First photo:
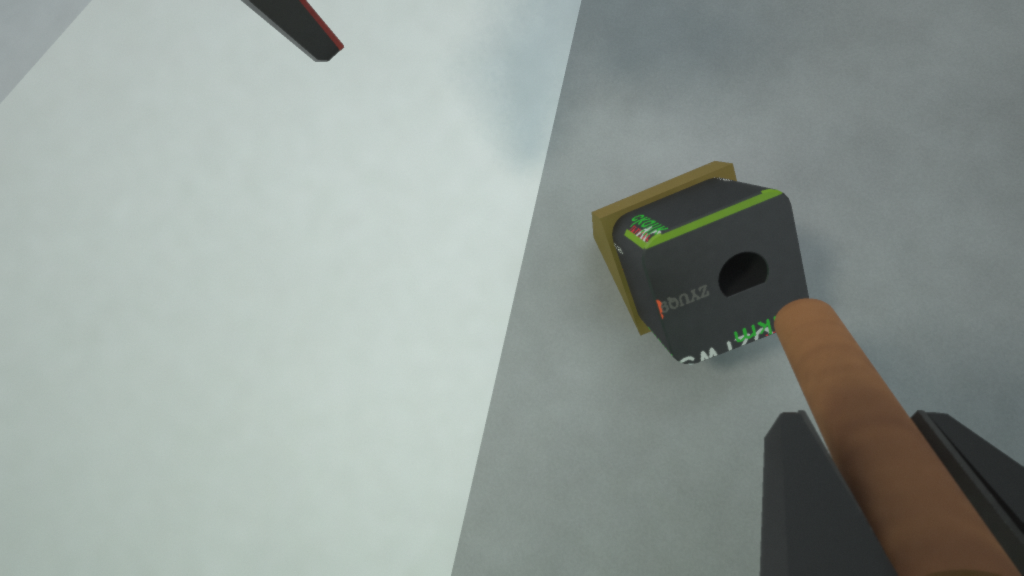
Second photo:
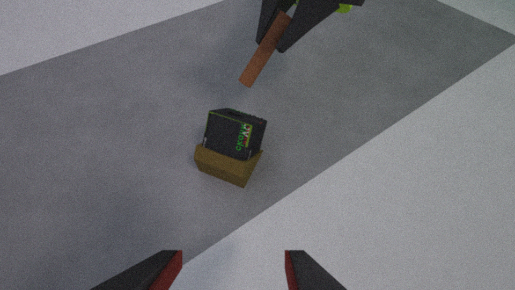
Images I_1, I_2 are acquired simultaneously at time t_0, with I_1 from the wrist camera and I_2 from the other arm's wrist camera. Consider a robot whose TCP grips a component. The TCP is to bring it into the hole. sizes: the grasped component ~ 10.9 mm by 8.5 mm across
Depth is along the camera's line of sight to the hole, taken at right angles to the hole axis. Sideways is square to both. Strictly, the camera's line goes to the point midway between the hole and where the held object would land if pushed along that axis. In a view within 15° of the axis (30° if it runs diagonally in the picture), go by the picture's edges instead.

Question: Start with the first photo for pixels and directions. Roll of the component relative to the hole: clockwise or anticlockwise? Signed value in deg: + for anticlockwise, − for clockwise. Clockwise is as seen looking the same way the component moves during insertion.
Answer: 0

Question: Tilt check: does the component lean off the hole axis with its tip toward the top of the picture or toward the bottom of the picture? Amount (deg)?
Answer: 16° up

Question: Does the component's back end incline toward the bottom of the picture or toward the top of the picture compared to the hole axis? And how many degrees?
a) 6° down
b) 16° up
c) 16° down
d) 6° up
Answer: c

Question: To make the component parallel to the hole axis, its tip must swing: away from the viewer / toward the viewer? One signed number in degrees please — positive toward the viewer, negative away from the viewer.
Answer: 13

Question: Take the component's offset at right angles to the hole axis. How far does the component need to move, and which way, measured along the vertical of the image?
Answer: 1.9 mm toward the top

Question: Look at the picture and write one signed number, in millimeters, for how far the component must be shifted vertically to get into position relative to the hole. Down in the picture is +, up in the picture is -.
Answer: -1.9 mm
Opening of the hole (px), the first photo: (743, 276)
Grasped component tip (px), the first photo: (804, 322)
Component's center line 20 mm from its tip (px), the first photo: (840, 385)
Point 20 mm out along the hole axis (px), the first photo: (796, 306)
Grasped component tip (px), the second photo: (244, 83)
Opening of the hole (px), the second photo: (235, 114)
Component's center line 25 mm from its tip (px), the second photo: (263, 53)
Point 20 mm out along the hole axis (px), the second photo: (240, 88)
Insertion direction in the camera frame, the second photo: [-0.25, 0.93, 0.28]
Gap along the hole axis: 24.1 mm
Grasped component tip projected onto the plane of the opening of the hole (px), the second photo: (237, 114)
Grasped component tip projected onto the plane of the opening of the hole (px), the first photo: (739, 283)

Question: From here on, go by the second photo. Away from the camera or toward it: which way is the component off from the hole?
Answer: away

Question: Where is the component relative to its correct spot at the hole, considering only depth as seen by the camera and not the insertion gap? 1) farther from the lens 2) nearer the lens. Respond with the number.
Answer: 1
